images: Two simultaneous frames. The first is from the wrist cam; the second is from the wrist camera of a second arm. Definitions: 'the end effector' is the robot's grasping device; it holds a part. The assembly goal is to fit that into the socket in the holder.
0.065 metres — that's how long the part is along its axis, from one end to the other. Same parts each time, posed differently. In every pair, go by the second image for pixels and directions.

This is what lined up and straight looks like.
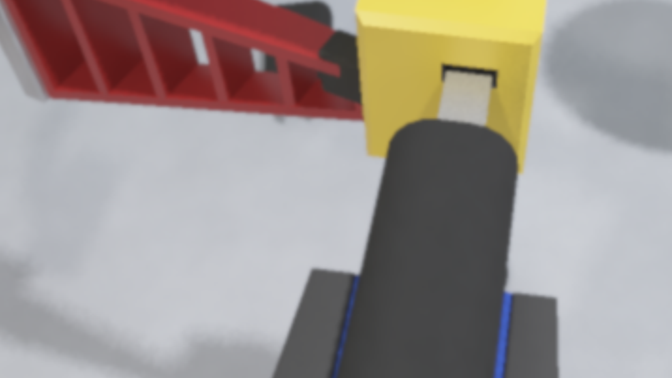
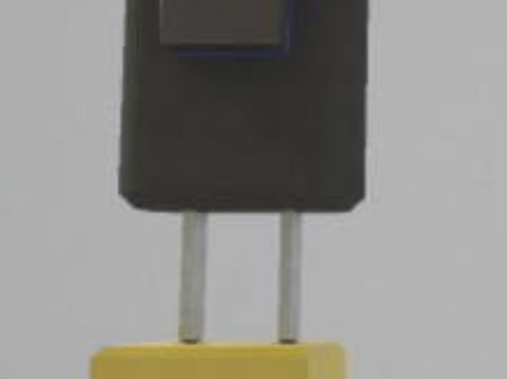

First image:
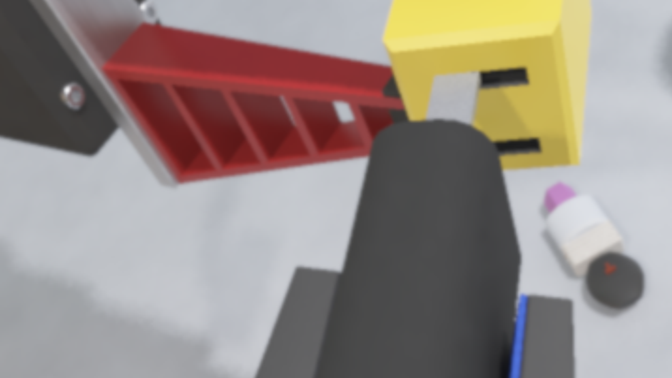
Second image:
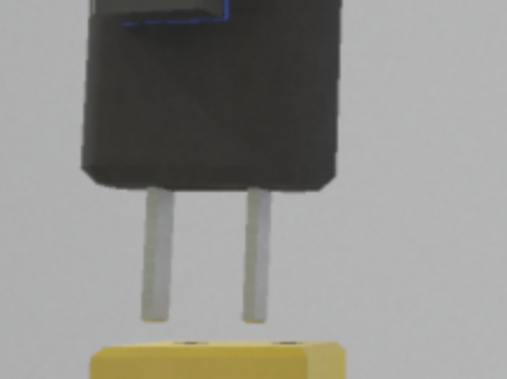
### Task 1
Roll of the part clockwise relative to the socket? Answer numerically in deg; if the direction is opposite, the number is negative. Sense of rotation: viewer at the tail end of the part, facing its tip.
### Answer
+1
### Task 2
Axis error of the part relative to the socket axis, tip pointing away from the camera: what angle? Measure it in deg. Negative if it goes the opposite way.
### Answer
0
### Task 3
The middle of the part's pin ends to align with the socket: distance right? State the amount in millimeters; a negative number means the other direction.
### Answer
+4.4
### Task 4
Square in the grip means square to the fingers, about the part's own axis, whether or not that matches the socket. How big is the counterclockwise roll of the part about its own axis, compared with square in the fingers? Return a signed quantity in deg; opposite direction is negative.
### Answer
+14
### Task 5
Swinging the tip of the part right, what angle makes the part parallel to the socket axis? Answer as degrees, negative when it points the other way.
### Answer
+1
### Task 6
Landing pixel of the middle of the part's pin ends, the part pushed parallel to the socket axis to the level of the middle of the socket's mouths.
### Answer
[204, 344]
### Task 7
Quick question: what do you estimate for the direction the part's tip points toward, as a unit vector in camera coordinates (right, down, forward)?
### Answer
[-0.01, 0.99, -0.11]
